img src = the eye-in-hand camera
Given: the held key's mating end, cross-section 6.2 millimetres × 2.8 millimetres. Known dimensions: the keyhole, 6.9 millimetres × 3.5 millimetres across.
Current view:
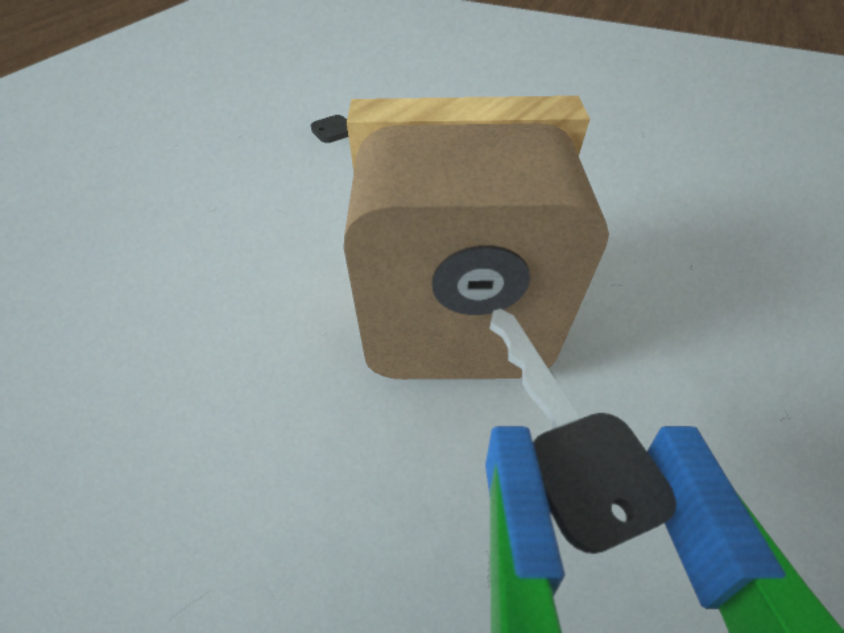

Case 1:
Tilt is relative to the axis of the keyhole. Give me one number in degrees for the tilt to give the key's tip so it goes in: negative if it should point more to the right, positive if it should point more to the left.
-20°
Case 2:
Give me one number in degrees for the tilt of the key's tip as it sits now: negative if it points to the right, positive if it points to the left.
+20°
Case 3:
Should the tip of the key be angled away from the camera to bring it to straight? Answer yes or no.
yes
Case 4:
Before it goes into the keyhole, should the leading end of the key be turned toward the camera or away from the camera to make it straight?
away
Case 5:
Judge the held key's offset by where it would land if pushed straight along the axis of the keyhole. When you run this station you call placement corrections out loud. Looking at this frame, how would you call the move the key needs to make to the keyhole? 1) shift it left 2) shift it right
1
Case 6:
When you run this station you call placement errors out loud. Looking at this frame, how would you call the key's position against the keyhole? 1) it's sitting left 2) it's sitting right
2
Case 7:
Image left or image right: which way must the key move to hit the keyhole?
Image left
